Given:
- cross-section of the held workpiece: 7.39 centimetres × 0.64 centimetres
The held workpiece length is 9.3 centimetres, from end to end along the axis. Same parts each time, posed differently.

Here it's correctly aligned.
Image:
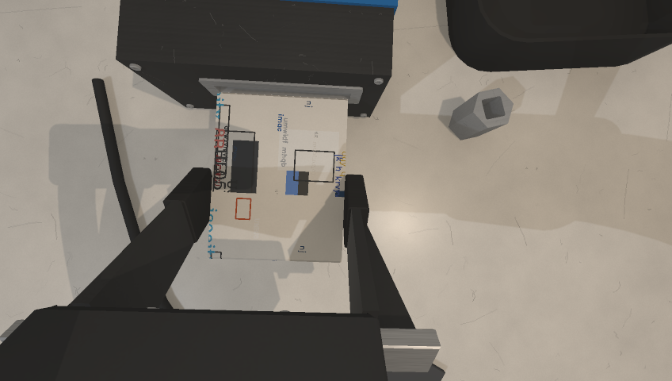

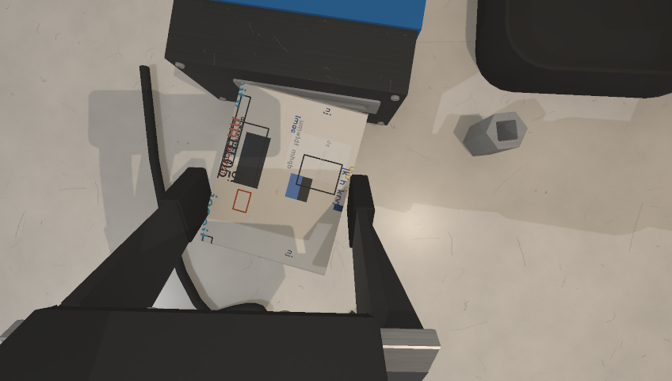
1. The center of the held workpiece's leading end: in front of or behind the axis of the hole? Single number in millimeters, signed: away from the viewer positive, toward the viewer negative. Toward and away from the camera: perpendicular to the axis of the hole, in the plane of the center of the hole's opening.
-15.5
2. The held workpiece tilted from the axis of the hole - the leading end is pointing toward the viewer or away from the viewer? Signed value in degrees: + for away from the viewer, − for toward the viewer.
-1
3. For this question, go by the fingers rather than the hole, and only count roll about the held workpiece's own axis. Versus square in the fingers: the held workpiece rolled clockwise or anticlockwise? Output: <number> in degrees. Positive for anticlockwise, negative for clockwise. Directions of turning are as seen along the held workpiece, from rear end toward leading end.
4
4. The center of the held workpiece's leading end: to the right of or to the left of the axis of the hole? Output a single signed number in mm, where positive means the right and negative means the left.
-1.5
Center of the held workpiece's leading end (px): [305, 99]
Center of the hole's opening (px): [308, 98]

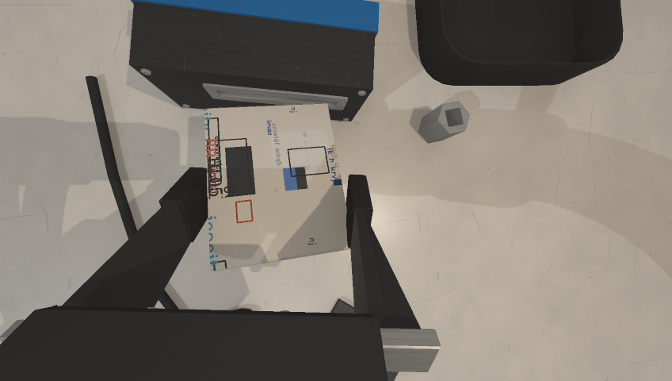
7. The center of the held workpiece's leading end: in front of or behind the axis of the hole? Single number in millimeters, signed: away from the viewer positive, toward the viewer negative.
-7.3
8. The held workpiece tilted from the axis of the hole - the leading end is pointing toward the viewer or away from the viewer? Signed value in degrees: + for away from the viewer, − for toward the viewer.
16
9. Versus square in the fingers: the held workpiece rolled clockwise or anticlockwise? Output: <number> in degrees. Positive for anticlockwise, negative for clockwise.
-7
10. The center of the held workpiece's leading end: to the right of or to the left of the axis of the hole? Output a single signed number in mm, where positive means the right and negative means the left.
-6.1
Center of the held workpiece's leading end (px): [268, 107]
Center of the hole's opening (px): [279, 98]

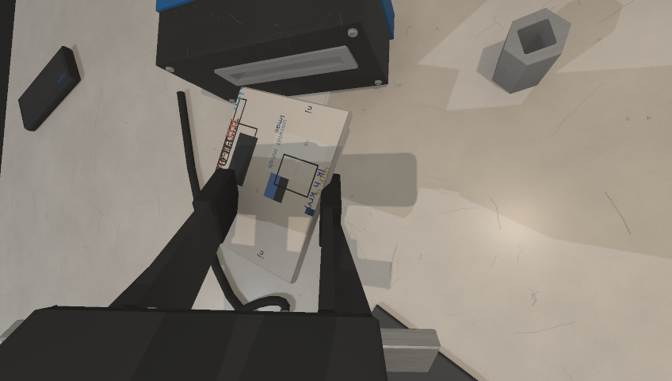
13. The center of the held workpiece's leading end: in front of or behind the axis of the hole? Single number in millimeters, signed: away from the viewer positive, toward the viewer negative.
-13.3
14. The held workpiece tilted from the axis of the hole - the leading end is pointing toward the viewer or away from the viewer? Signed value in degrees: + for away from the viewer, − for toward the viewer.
-8
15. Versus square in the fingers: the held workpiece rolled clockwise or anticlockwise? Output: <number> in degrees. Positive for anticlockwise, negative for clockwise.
26
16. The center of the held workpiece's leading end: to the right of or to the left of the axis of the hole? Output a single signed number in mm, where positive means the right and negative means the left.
6.6
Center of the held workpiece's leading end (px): [293, 98]
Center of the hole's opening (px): [283, 70]
